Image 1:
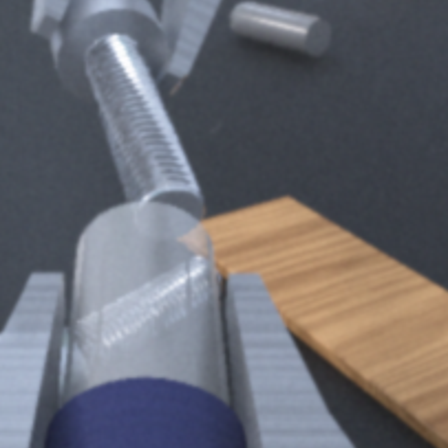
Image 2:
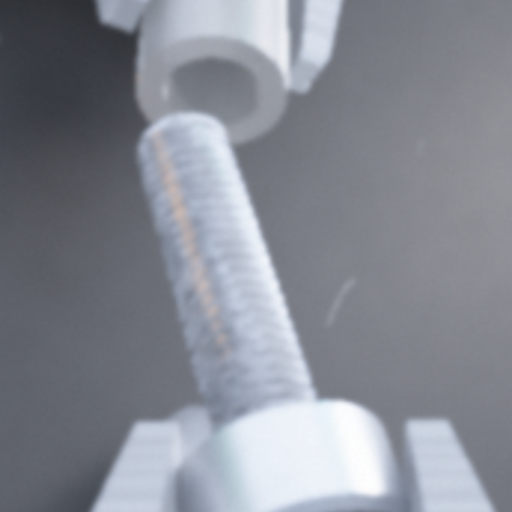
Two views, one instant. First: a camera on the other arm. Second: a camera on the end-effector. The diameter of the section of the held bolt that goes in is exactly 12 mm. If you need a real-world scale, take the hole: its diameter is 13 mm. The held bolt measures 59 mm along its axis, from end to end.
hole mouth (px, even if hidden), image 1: [145, 257]
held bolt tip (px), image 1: [170, 215]
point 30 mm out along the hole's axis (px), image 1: [145, 150]
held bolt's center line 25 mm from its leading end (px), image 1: [137, 124]
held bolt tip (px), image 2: [181, 145]
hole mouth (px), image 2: [212, 93]
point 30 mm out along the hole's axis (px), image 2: [207, 269]
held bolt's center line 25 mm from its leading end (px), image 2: [227, 297]
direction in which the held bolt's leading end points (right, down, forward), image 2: [-0.26, -0.76, 0.60]
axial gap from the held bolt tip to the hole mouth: 10.9 mm
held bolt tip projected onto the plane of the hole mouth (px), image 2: [184, 86]
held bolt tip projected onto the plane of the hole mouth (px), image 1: [172, 259]
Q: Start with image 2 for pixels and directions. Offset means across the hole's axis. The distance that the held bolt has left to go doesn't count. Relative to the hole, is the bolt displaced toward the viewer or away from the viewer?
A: Toward the viewer
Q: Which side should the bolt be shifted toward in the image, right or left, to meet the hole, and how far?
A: Right, 3.8 mm
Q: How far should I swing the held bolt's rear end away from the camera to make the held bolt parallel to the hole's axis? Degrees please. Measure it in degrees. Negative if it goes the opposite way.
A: 1
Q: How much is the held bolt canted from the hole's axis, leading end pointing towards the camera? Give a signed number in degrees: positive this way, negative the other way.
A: -1
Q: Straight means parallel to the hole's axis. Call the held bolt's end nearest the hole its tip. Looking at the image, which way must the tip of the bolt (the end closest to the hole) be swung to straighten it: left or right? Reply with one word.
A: right
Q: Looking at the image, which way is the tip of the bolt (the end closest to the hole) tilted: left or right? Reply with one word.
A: left
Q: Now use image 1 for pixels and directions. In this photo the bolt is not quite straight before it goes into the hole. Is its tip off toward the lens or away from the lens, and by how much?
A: Away from the lens, 7°
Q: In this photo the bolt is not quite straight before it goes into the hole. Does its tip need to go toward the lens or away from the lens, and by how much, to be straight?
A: Toward the lens, 7°
